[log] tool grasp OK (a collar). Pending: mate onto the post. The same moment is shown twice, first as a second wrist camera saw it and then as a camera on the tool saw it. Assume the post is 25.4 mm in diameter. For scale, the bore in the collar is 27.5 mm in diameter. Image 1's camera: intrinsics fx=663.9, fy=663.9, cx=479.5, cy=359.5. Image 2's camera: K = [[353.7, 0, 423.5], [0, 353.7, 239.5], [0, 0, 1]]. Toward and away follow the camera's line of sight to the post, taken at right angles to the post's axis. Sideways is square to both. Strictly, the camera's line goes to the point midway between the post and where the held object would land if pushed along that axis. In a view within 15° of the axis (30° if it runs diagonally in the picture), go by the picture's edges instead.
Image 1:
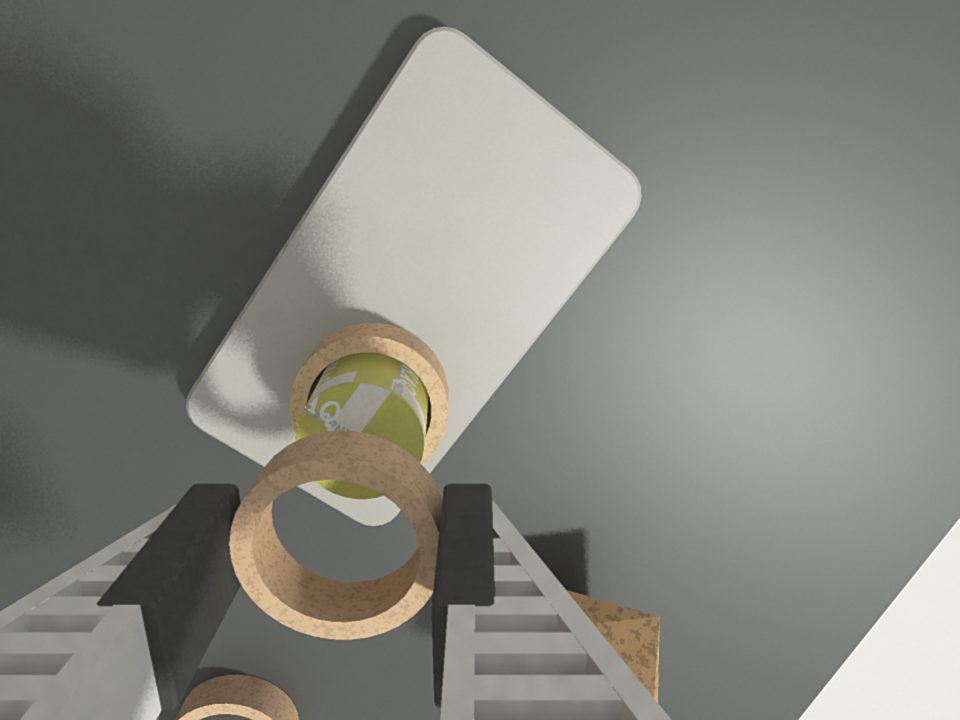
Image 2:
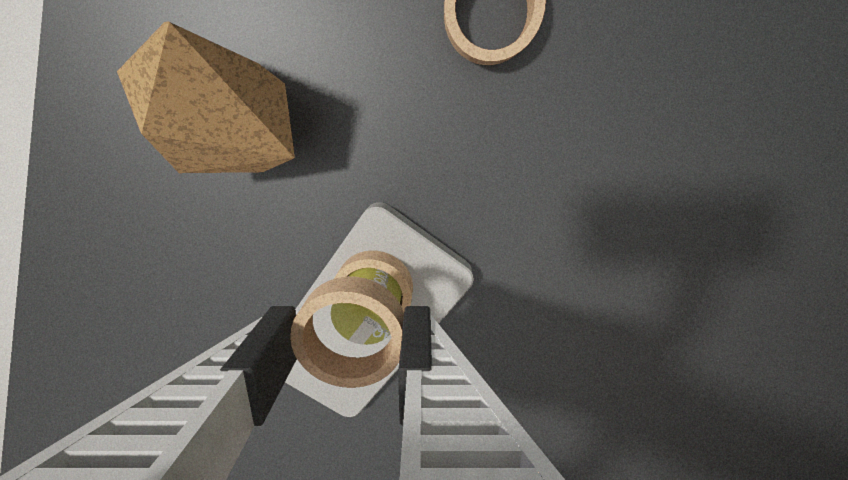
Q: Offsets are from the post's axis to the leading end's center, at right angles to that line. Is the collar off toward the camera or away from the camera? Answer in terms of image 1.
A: away from the camera
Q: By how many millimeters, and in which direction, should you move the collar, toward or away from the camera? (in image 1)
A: 7 mm toward the camera
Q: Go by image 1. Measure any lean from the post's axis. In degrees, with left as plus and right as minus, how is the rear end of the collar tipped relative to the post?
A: +2°
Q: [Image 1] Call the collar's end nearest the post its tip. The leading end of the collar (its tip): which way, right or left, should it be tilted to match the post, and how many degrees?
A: Left, 2°
